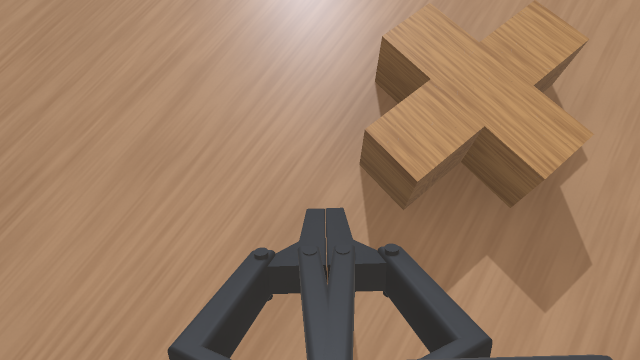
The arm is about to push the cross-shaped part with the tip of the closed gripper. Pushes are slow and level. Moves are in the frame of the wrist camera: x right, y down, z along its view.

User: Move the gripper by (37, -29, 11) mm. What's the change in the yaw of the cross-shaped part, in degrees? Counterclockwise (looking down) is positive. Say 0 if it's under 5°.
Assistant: 0

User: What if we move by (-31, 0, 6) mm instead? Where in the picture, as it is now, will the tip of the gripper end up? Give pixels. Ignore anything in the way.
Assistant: (248, 218)

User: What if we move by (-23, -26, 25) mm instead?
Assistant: (274, 157)
